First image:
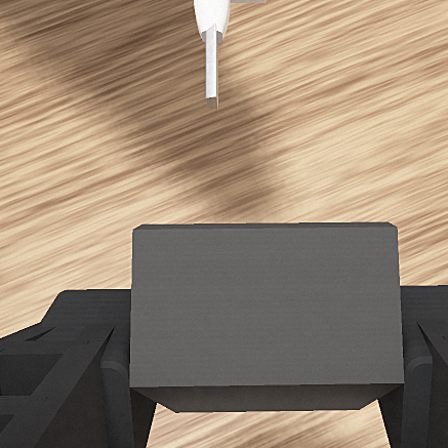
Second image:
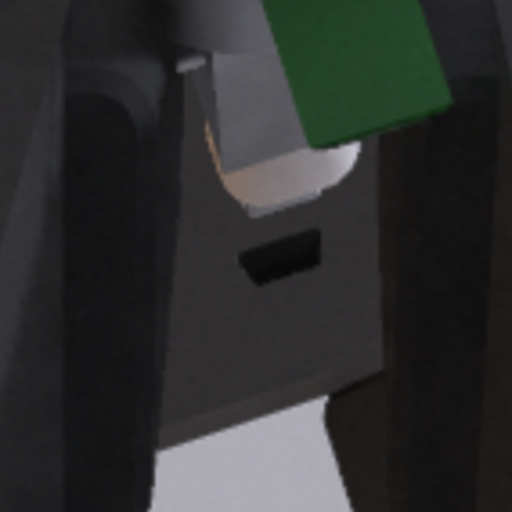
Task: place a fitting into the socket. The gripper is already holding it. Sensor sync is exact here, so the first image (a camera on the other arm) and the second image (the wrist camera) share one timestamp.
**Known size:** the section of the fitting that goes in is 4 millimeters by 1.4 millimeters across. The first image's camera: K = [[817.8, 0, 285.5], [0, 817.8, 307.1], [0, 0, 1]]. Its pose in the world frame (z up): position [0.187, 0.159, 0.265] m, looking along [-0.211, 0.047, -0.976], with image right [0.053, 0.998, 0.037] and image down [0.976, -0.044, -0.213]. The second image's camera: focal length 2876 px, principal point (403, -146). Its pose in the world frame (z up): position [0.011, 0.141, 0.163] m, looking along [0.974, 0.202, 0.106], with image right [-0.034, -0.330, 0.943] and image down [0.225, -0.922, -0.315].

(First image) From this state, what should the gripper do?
It's lined up and straight, so slide it straight in.
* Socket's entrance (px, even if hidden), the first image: (212, 274)
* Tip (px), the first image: (212, 103)
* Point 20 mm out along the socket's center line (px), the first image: (212, 122)
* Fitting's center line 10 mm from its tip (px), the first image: (212, 32)
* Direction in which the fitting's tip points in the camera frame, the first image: [0.02, 0.98, -0.19]
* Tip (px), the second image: (281, 192)
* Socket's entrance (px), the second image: (282, 258)
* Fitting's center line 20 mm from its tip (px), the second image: (283, 110)
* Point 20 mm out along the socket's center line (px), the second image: (285, 199)
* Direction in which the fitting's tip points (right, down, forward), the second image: [-0.05, 0.27, 0.96]
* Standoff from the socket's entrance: 0.0227 m
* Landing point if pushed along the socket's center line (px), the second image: (279, 260)
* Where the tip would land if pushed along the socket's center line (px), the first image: (211, 274)
